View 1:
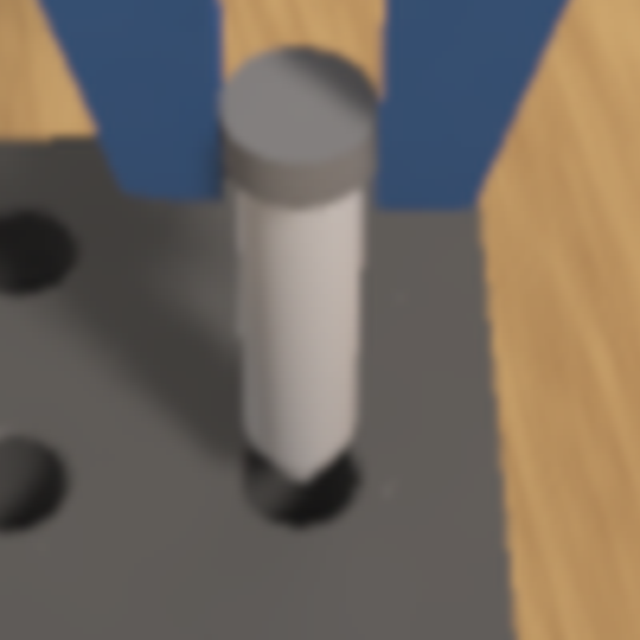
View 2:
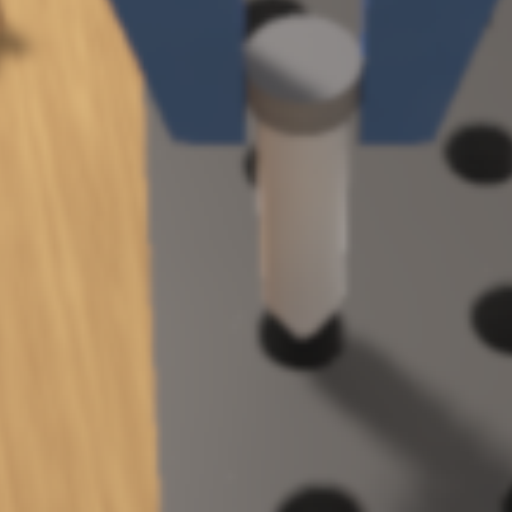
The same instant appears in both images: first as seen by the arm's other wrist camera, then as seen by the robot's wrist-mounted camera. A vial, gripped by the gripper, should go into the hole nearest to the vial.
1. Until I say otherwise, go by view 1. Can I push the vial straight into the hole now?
Yes. It's lined up and straight, so push it straight in.
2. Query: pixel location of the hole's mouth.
(300, 474)
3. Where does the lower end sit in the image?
(299, 469)
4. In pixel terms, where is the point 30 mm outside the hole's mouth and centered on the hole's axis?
(300, 306)
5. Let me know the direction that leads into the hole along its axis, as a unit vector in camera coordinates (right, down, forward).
[0.00, 0.51, 0.86]
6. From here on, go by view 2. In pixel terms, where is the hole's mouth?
(302, 332)
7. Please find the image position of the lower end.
(302, 328)
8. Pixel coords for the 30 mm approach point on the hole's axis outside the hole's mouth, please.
(302, 209)
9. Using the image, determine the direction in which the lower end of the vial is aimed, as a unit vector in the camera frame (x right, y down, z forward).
[0.00, 0.50, 0.86]
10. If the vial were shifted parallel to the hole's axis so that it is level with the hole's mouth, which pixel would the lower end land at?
(302, 332)
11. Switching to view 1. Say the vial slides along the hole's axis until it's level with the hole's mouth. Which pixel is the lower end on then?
(299, 474)
